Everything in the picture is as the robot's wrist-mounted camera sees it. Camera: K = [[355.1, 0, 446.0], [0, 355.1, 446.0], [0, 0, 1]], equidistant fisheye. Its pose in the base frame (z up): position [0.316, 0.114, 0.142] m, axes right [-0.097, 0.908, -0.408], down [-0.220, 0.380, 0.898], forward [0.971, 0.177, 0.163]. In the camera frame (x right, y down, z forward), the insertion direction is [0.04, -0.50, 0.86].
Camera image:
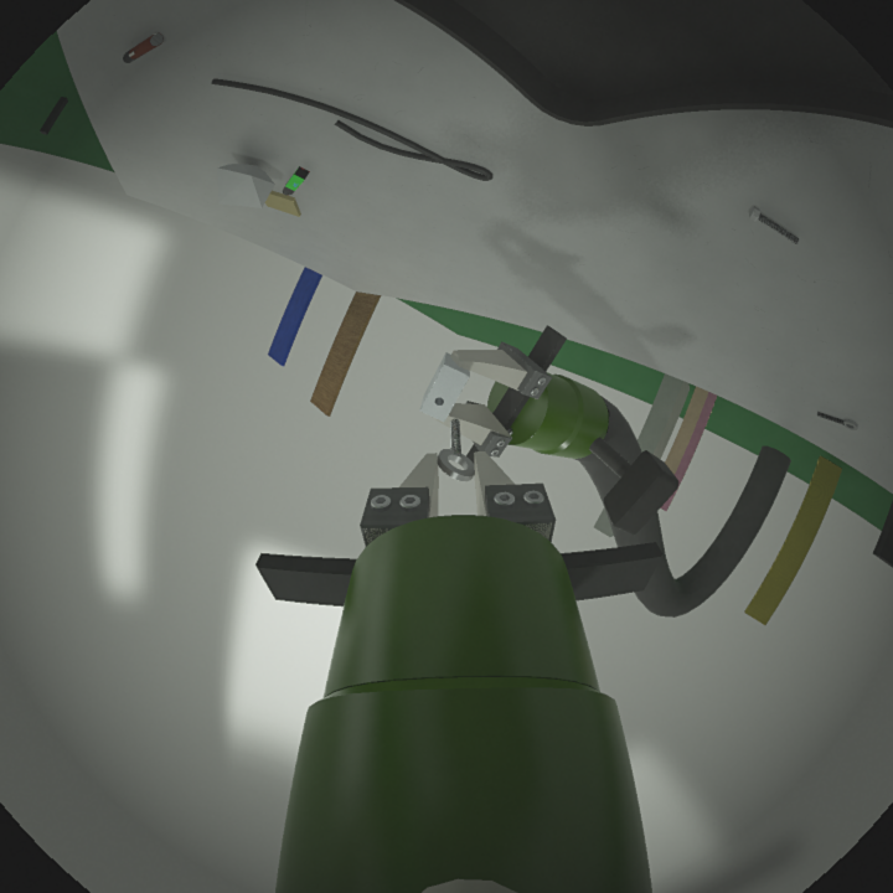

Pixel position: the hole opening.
[439, 401]
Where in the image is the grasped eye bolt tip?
[455, 422]
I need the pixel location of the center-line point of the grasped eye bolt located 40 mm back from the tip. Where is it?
[456, 465]
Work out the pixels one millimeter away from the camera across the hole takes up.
1.6
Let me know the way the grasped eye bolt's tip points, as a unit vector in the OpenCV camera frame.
[0.01, -0.50, 0.86]
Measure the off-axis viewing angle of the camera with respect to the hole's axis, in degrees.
23°
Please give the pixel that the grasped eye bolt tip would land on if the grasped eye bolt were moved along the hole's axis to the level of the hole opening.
[455, 404]
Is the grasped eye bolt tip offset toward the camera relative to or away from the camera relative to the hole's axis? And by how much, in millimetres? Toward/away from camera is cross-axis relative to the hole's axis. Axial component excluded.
Away, 0.8 mm
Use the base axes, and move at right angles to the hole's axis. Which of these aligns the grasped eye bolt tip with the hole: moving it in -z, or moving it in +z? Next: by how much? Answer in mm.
+z, 2.3 mm
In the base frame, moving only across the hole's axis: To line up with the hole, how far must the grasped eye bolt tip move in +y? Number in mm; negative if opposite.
-9.2
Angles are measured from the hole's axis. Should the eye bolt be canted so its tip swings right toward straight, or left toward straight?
Right
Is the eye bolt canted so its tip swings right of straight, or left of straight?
Left
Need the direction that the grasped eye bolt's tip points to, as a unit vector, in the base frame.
[0.95, -0.03, -0.32]
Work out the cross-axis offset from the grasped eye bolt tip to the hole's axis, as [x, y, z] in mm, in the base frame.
[0.8, -9.2, 2.3]
